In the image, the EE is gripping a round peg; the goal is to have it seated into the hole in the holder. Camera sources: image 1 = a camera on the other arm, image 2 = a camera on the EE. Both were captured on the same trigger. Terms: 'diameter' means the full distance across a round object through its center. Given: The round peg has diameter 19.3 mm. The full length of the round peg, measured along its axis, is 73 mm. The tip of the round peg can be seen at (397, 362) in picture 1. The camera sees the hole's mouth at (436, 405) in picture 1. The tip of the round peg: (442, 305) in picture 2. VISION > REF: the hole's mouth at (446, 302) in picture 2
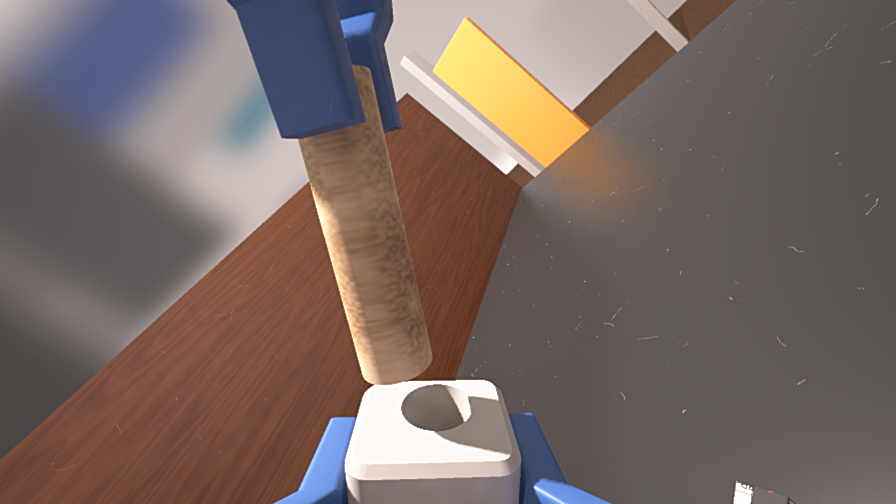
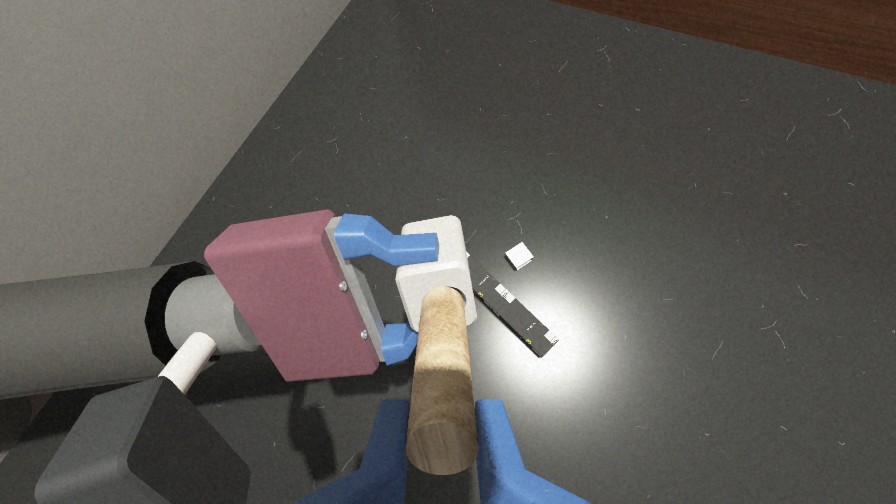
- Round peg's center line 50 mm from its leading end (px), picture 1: (352, 180)
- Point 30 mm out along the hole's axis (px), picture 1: (435, 307)
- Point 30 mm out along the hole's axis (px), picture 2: (449, 348)
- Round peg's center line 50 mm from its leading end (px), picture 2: (442, 386)
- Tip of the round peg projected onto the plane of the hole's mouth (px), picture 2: (441, 286)
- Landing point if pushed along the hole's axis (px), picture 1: (399, 407)

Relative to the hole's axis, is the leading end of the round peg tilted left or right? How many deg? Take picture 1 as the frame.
Right, 10 deg

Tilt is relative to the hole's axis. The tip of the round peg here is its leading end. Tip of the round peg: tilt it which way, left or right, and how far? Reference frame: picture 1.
10° to the left
